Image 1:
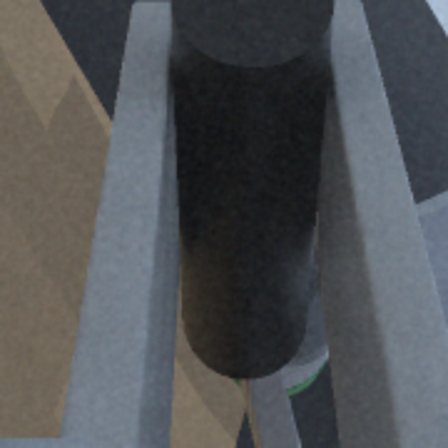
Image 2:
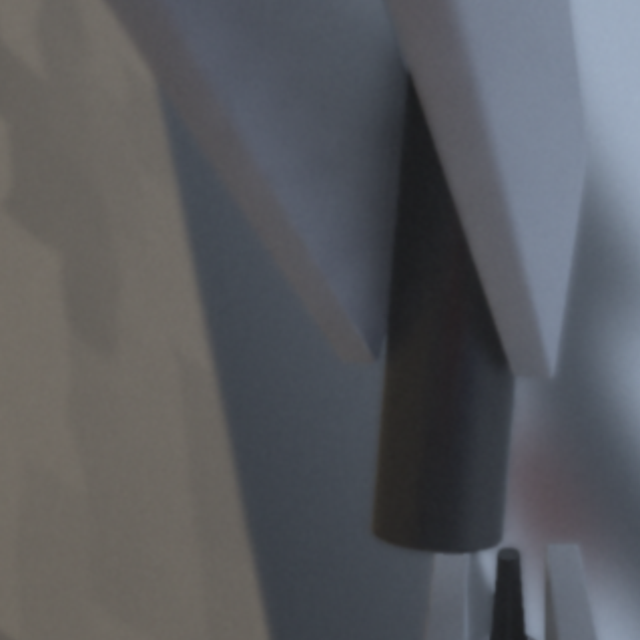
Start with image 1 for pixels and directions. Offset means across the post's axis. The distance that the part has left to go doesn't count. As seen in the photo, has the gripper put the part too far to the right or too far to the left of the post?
It has put it too far to the left.

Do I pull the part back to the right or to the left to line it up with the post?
right

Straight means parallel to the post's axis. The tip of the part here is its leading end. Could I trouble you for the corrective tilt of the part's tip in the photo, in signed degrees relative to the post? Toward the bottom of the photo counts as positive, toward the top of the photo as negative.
-19°

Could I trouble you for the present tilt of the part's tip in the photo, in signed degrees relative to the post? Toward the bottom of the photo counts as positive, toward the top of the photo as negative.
+19°

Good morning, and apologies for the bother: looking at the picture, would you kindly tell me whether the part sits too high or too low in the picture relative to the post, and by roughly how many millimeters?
Too low, by 6 mm
